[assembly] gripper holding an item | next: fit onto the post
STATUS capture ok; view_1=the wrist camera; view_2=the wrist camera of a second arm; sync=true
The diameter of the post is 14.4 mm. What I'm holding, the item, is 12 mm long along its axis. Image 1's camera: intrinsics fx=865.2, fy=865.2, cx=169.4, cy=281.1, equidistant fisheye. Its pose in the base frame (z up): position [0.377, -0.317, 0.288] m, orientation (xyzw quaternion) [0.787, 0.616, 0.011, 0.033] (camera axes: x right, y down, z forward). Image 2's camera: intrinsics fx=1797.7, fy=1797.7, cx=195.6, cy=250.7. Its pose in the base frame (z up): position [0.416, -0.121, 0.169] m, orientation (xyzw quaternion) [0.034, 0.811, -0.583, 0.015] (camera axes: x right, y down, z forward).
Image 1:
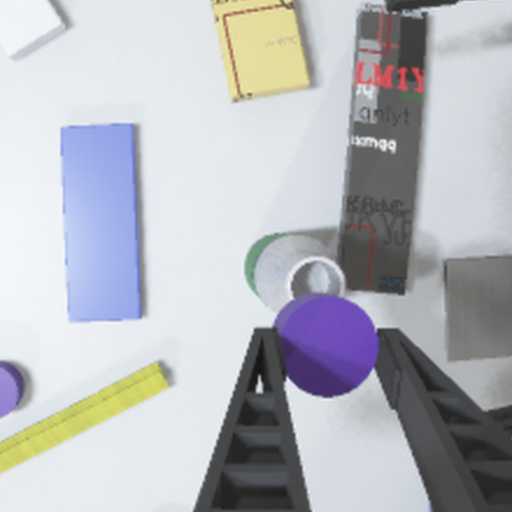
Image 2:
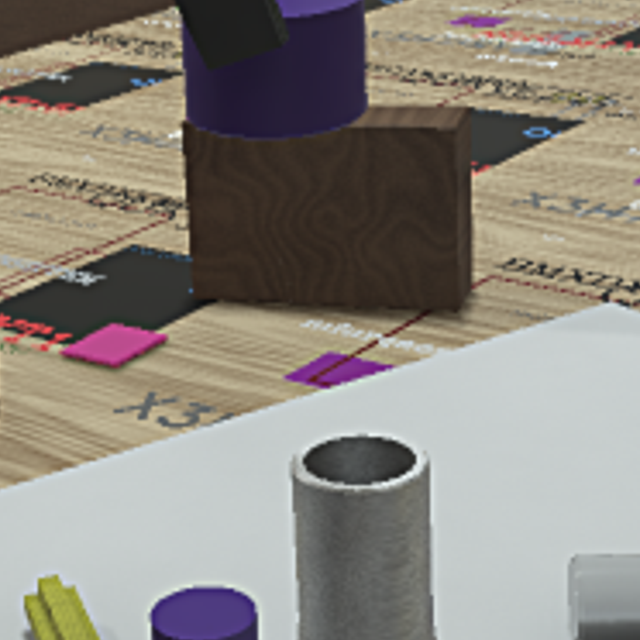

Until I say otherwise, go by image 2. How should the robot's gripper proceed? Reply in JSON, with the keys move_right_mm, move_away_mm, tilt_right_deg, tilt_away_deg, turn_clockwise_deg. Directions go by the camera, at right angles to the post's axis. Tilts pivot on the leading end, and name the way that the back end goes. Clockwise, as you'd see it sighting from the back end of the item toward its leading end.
{"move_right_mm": 6.9, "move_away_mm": -6.1, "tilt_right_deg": 0, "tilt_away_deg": 3, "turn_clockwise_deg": 0}
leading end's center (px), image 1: [316, 339]
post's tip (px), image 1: [316, 286]
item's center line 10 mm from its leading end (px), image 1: [326, 345]
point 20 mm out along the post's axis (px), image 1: [329, 292]
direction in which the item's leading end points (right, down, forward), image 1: [-0.02, -0.05, 1.00]
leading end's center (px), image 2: [276, 112]
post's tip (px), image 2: [359, 459]
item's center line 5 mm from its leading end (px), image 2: [274, 64]
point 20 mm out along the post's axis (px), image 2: [352, 279]
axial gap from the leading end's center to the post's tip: 36.1 mm
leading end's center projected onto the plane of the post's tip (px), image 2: [293, 437]
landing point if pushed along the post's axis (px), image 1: [294, 319]

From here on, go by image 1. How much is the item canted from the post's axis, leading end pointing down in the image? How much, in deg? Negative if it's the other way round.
1
